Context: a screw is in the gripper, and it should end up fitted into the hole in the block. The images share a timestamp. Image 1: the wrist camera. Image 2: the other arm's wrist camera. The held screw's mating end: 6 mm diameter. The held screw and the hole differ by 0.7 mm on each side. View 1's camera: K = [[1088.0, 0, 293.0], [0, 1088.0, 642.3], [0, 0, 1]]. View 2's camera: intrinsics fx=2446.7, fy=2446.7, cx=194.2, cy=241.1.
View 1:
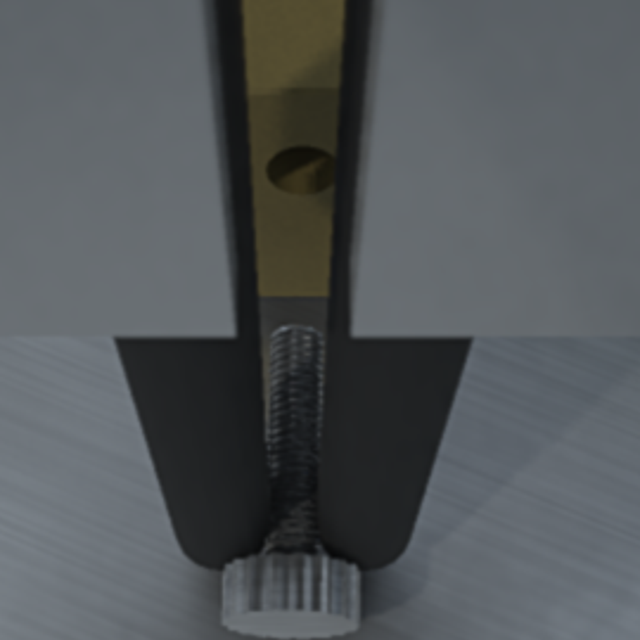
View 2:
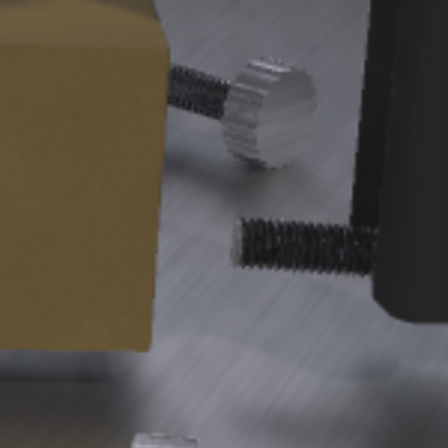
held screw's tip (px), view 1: [297, 337]
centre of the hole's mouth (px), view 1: [302, 171]
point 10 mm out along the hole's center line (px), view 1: [303, 260]
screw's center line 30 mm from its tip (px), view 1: [291, 601]
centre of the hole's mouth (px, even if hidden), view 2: [153, 111]
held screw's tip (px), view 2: [234, 242]
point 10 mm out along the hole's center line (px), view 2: [245, 114]
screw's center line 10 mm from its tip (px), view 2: [323, 248]
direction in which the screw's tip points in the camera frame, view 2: [-0.99, -0.08, -0.12]
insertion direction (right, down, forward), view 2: [-0.99, -0.02, -0.13]
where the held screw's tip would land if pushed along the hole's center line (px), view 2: [145, 240]
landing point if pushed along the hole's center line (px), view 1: [297, 258]
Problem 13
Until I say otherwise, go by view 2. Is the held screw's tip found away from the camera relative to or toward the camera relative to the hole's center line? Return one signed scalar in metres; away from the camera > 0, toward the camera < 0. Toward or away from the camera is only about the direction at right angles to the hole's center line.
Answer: 0.0045
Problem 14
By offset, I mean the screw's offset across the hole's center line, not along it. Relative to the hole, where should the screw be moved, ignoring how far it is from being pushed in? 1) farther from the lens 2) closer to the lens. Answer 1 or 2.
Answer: 2
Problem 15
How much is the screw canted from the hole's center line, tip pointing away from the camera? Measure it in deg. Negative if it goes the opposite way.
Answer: 0
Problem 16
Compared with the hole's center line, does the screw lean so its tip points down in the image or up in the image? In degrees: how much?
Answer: up, 3°
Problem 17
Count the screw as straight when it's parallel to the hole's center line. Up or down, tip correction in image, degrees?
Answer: Down 3°
